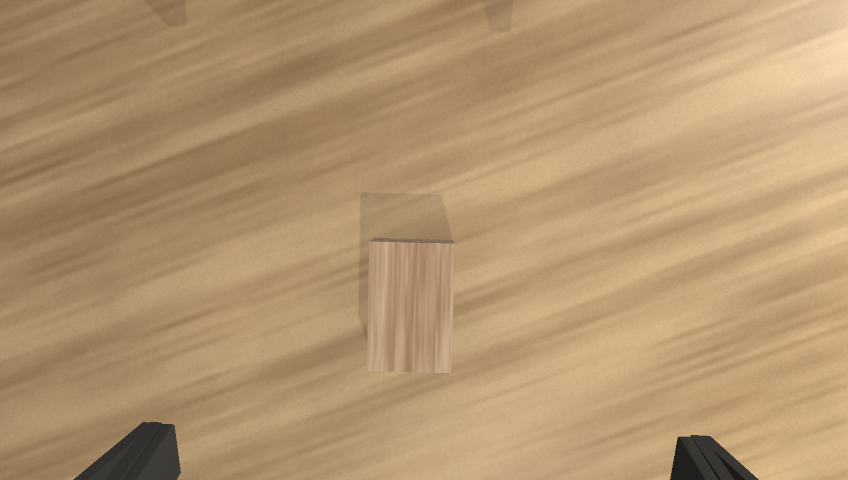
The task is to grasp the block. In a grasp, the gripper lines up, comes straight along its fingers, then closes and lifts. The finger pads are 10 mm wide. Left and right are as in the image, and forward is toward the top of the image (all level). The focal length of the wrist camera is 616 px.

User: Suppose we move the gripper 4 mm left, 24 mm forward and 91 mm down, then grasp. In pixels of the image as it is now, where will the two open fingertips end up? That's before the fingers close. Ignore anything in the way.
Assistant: [281, 257] and [546, 262]

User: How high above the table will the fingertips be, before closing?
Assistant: 18 mm

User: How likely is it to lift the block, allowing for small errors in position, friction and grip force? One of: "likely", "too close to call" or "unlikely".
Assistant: too close to call
